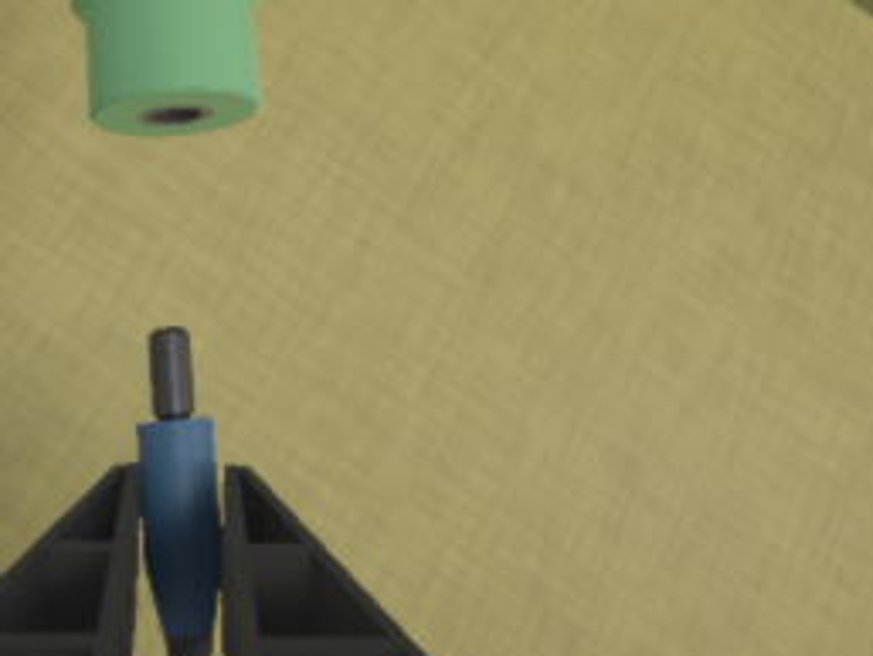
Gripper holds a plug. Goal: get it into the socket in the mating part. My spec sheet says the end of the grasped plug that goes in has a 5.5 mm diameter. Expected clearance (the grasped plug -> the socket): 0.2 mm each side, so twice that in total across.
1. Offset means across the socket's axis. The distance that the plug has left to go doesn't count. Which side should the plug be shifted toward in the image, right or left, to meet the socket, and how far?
Right, 2.7 mm
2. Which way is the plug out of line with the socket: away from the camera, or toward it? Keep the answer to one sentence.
It is out of line away from the camera.
